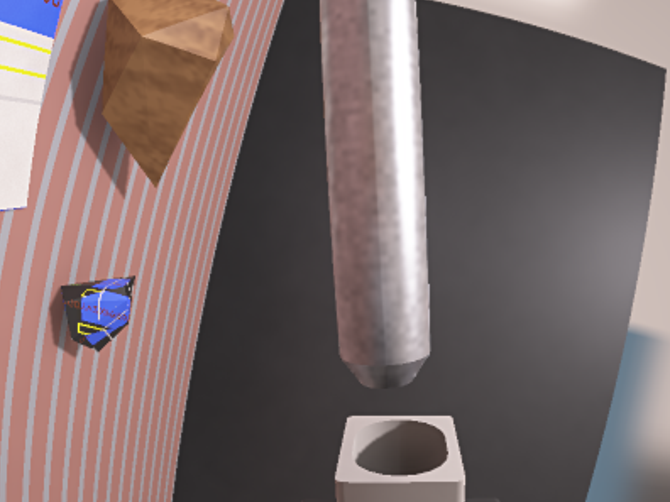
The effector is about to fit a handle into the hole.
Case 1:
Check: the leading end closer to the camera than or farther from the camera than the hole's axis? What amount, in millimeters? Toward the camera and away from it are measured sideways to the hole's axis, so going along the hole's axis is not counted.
0 mm
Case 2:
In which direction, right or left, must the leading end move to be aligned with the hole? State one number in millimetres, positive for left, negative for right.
-2
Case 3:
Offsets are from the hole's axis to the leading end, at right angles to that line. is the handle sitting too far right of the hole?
no
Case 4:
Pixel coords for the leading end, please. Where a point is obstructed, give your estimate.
(386, 375)
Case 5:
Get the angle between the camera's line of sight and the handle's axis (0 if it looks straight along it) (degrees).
71.3°
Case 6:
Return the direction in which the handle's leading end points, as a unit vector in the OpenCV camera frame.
[0.05, 0.96, 0.28]
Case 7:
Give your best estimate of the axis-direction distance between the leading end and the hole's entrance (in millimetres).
10 mm
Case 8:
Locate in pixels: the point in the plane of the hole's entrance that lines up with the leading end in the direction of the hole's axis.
(387, 445)
